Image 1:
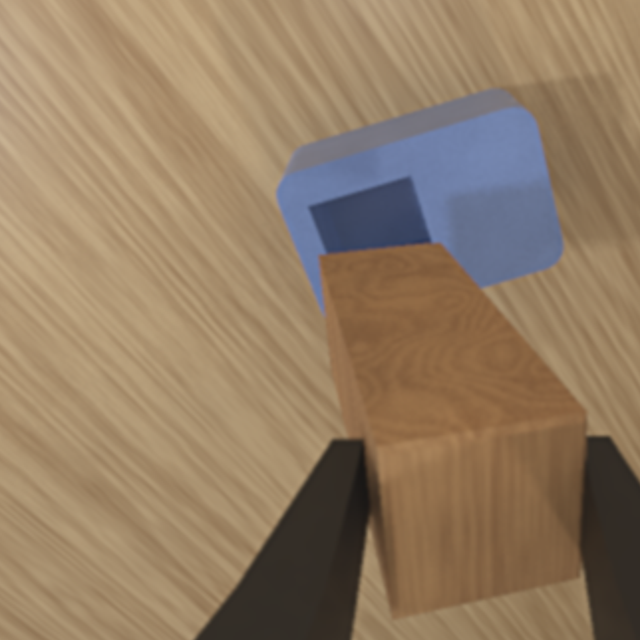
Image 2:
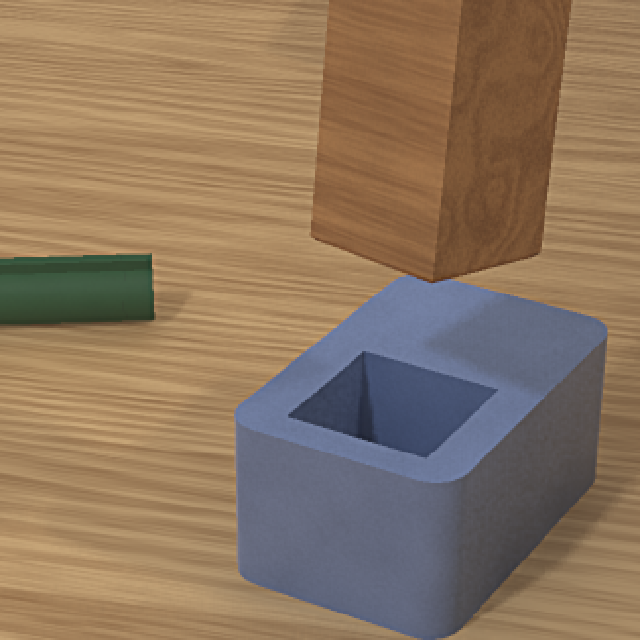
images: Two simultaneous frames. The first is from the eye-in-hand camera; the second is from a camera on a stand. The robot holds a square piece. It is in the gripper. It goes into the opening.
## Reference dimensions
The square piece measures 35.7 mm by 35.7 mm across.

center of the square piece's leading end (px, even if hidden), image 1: (384, 304)
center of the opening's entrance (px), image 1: (376, 240)
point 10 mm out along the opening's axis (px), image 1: (376, 250)
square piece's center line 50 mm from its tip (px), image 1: (419, 376)
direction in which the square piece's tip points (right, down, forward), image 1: [-0.27, -0.38, 0.88]
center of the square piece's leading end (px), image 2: (425, 249)
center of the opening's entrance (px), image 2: (394, 402)
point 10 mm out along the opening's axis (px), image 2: (395, 364)
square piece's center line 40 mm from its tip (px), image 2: (443, 67)
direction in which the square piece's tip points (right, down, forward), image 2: [-0.09, 0.90, 0.42]
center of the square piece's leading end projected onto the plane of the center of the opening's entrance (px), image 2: (420, 410)
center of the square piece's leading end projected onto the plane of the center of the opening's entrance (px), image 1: (383, 257)
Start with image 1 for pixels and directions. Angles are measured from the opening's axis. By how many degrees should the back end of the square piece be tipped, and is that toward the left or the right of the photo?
9°, toward the left.
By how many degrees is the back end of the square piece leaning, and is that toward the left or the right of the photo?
9°, toward the right.
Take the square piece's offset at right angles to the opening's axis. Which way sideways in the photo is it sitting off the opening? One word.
right
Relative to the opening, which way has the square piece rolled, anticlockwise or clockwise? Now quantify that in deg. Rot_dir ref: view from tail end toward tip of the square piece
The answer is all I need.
clockwise, 14°
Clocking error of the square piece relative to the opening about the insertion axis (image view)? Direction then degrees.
CW 14 deg
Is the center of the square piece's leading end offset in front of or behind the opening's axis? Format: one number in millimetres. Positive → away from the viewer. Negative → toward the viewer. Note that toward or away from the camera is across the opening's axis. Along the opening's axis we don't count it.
6.3
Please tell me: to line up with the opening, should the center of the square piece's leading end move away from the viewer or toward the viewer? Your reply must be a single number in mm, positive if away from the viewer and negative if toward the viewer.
-6.3
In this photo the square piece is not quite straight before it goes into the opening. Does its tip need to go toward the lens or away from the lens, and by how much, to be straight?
Toward the lens, 4°
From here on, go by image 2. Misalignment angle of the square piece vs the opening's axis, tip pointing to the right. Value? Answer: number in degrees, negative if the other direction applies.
-4
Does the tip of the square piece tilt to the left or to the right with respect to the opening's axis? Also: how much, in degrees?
left, 4°
